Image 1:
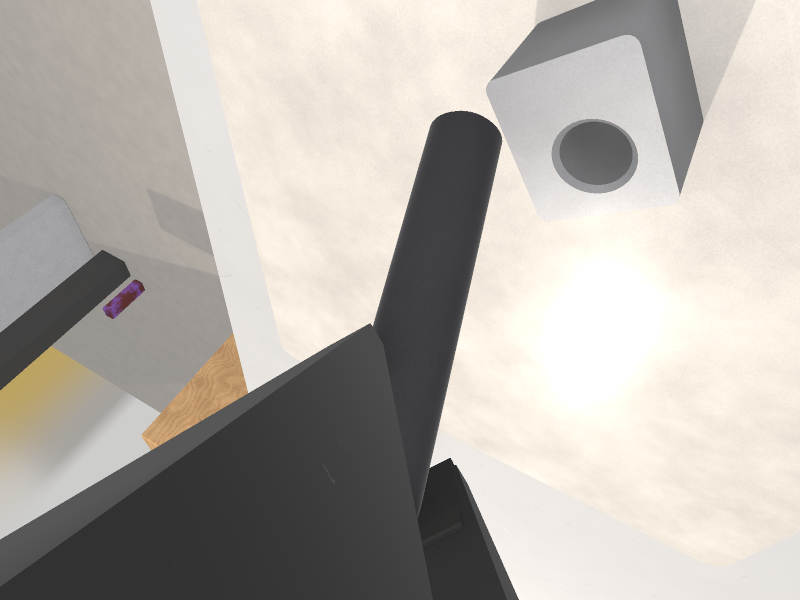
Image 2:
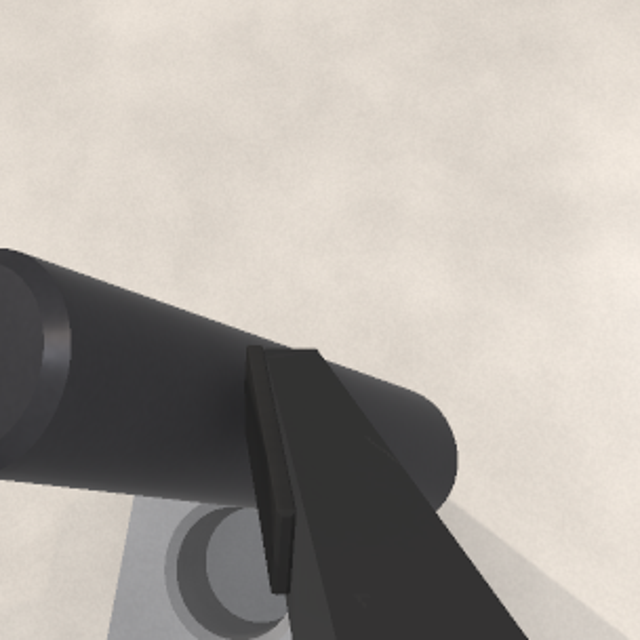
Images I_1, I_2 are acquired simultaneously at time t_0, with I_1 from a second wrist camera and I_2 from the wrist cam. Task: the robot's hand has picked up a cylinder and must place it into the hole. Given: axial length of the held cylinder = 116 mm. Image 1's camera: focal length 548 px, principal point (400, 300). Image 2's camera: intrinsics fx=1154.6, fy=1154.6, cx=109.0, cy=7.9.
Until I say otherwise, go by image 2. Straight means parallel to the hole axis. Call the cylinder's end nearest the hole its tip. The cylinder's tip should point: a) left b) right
a

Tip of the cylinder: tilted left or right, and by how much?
Right by 21°
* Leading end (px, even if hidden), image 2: (398, 455)

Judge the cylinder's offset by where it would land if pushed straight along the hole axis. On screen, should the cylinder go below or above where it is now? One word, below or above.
below

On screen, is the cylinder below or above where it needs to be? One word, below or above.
above

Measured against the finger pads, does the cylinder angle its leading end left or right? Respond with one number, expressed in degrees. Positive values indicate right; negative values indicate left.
34
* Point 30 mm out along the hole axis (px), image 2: (212, 581)
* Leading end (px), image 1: (466, 132)
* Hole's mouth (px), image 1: (593, 157)
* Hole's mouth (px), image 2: (234, 572)
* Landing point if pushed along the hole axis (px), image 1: (490, 102)
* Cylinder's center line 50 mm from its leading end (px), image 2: (268, 424)
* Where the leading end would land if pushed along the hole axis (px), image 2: (397, 459)
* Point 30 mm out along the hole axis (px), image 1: (564, 213)

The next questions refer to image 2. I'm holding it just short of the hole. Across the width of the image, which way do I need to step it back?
To the left.

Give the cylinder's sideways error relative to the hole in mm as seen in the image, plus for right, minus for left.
+32.1 mm
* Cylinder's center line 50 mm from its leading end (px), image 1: (429, 276)

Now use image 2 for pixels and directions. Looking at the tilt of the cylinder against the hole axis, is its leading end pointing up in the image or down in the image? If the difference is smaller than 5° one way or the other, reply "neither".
neither

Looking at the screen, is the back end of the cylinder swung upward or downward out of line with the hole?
upward
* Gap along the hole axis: 19.3 mm

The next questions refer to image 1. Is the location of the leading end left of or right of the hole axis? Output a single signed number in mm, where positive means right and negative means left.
-37.5
